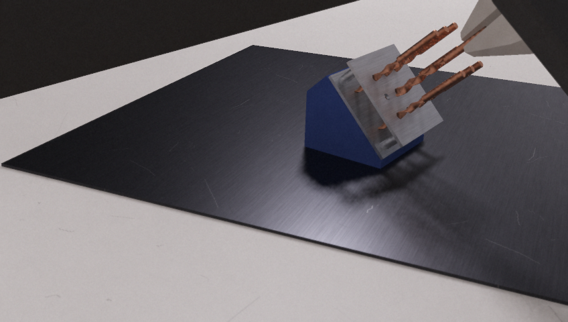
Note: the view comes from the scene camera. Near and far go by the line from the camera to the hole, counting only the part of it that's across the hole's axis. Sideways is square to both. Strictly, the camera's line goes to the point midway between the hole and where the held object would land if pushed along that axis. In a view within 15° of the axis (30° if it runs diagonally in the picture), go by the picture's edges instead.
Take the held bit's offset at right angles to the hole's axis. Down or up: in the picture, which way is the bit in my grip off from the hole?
down
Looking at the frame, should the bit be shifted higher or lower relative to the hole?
Higher
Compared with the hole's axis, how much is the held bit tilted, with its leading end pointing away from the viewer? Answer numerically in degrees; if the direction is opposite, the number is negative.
-5
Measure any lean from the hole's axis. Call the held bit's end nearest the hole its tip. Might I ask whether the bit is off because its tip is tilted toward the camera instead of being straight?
Yes
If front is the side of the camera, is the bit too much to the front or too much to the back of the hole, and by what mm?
Too much to the front, 2 mm.
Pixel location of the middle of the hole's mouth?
[387, 96]
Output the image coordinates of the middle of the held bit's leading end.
[397, 95]
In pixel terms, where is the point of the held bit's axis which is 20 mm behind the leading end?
[426, 73]
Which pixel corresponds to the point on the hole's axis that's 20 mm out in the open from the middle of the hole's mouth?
[414, 77]
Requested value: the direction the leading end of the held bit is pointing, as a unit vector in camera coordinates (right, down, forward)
[-0.64, 0.49, 0.59]
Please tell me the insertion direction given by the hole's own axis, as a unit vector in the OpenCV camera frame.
[-0.61, 0.44, 0.66]
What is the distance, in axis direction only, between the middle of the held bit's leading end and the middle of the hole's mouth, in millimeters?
7
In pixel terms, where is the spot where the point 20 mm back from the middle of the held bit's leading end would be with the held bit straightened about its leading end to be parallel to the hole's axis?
[425, 75]
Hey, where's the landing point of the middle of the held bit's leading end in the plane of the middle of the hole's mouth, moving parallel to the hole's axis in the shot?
[388, 101]
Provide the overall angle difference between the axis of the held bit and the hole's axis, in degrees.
5
